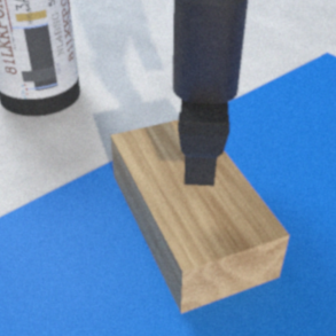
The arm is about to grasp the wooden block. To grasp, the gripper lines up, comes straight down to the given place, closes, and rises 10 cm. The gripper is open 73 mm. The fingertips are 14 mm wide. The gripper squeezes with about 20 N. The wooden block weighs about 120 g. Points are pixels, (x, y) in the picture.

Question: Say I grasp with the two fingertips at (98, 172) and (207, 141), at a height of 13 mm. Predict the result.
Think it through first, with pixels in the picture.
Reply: Way in: clear.
The fingers overlap it by 20 mm from their tips.
Width at the pads: 55 mm
Once gripped, the pads press on it head-on.
Weight: about 120 g
Center of mass: (190, 202), 50 mm horizontally from the middle of where it's gripped
The pads can hold that.
Answer: It's held firmly, and lifts cleanly.
